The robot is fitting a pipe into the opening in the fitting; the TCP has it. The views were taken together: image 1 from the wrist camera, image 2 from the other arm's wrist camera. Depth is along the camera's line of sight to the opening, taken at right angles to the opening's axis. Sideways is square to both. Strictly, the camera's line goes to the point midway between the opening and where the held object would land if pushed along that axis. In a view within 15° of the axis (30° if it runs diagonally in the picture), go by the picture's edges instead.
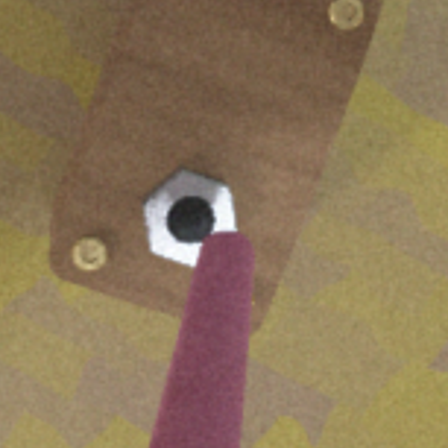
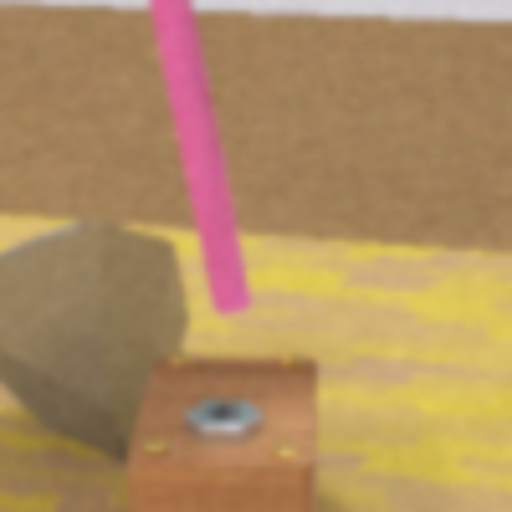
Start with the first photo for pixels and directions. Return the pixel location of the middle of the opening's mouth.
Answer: [190, 220]
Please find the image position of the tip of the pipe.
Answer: [226, 256]
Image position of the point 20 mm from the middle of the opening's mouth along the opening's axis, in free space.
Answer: [209, 255]
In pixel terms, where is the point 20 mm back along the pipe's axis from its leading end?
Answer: [217, 312]
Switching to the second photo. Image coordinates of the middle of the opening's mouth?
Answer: [224, 412]
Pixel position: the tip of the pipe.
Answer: [232, 305]
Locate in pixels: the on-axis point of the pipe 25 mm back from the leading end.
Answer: [207, 183]
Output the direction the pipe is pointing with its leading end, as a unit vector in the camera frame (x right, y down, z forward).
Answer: [0.20, 0.88, 0.43]
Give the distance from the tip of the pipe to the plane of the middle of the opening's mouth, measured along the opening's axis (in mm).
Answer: 21
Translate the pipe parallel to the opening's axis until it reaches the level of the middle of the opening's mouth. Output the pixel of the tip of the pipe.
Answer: [233, 411]
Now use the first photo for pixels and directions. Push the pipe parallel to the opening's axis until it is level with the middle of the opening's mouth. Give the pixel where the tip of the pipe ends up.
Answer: [203, 218]
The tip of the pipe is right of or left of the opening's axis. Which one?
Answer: right
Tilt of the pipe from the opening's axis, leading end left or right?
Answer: right
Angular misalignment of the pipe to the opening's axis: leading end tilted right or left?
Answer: right
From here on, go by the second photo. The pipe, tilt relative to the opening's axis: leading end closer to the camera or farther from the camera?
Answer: farther
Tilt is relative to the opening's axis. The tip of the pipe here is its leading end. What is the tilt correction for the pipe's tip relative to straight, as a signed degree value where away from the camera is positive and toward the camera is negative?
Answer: -6°
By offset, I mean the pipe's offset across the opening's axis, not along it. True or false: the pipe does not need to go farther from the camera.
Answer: True
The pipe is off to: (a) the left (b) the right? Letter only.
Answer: b
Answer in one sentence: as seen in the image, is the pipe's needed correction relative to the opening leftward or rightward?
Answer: Its needed correction is leftward.
